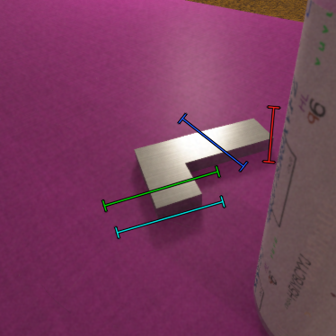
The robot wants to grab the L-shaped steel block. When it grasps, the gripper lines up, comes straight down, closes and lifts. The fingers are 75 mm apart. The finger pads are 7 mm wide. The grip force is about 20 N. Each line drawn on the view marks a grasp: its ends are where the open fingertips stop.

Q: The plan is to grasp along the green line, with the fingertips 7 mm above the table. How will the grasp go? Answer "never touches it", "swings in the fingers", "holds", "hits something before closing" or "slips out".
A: holds
